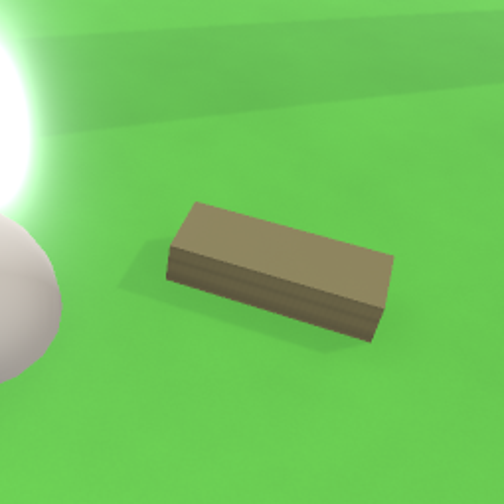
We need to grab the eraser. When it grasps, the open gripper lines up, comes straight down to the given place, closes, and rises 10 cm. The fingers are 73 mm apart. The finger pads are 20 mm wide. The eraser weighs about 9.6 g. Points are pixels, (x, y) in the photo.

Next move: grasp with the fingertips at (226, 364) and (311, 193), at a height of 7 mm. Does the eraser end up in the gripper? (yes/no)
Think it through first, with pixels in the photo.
Way in: clear.
The fingers overlap it by 5 mm from their tips.
Width at the pads: 20 mm
Once gripped, the pads press on it head-on.
Weight: about 9.6 g
Center of mass: (278, 267), 1 mm horizontally from the middle of where it's gripped
The pads can hold that.
Answer: yes
